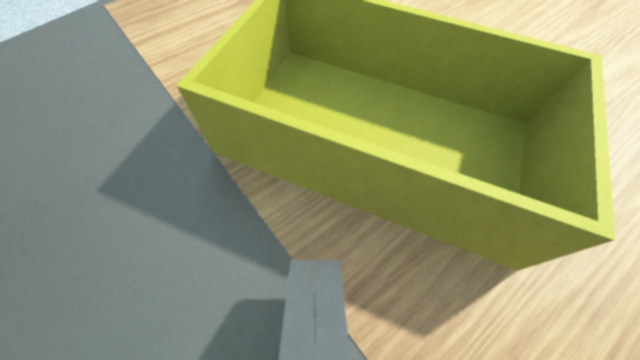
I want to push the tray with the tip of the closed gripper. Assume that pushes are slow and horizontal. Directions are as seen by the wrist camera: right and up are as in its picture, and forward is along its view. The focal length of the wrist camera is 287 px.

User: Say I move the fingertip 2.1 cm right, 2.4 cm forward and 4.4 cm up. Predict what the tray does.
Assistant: It slides along with almost no turn.
